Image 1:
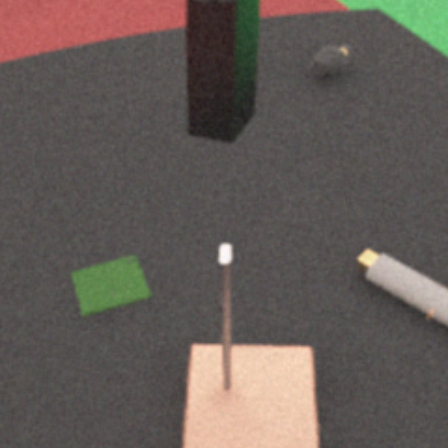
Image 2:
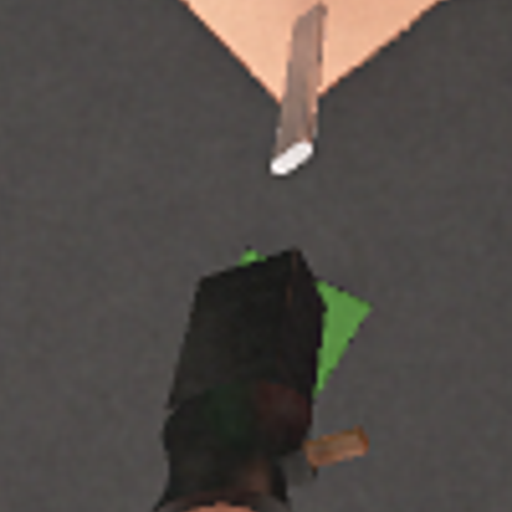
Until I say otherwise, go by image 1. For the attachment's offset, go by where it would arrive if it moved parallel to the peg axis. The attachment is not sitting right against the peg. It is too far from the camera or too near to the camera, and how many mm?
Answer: Too far from the camera, by 2.3 mm.
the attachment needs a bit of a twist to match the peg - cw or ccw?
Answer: ccw
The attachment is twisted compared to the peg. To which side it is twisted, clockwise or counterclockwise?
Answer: Clockwise
